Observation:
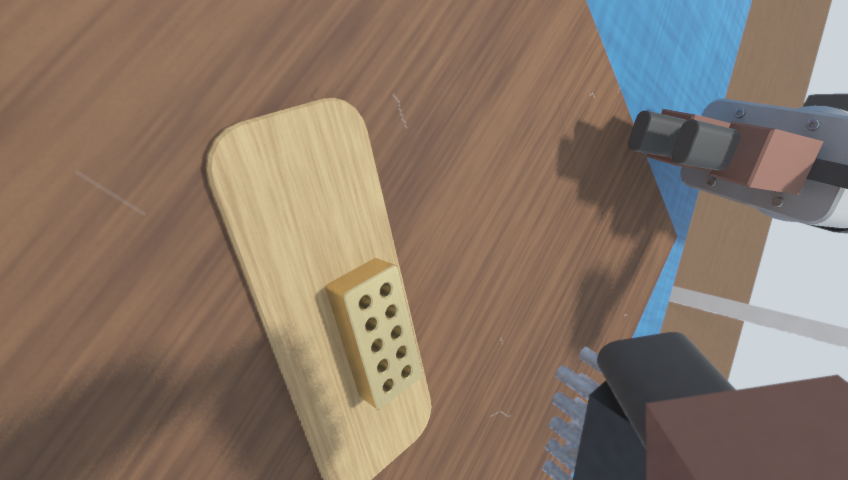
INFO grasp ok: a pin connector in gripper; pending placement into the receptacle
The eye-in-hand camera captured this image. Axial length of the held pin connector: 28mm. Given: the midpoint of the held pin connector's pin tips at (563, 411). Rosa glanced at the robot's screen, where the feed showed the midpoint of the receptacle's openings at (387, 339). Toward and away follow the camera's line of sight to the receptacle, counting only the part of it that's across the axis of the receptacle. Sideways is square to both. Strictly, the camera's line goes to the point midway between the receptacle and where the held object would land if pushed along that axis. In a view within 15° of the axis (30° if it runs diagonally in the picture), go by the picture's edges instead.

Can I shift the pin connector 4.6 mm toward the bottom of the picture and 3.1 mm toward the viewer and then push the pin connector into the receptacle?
No. Swing the pin connector's back end 10° toward the top of the picture and 6° toward the viewer, pivoting on its leading end. Then make that move, and slide it straight in.
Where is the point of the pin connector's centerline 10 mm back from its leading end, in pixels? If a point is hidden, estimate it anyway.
(601, 440)
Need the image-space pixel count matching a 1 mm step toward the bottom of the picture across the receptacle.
3.2
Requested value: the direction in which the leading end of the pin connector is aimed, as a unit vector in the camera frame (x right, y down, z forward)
[-0.63, -0.37, 0.68]
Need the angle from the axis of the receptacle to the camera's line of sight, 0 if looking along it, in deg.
44°
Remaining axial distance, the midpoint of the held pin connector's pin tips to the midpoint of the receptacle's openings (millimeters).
59.7 mm
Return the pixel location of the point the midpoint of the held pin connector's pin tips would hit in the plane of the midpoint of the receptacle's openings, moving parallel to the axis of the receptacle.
(400, 329)
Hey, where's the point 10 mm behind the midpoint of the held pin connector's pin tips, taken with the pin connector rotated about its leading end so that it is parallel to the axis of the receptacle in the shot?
(604, 432)
